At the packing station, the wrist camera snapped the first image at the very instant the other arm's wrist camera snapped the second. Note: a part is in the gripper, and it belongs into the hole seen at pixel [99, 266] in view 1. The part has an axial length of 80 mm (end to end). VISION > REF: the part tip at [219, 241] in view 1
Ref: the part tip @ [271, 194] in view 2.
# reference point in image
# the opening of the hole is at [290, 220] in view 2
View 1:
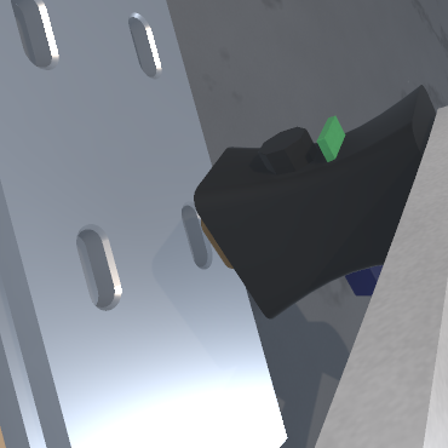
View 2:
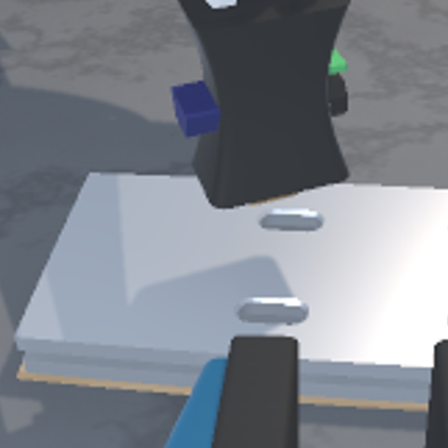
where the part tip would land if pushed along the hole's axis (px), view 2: [275, 252]
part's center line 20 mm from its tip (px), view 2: [267, 124]
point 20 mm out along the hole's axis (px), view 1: [187, 241]

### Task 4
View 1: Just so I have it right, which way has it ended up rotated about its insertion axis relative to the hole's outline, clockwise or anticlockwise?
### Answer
Anticlockwise
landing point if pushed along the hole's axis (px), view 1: [145, 262]
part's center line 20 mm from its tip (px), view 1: [302, 216]
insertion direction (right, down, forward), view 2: [0.01, 0.75, 0.66]
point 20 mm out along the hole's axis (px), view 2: [287, 157]

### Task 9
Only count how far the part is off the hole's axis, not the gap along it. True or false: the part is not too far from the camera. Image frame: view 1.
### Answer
False

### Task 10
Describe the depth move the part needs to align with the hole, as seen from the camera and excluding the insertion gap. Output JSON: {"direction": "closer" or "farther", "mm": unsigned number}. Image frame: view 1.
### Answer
{"direction": "closer", "mm": 12.8}
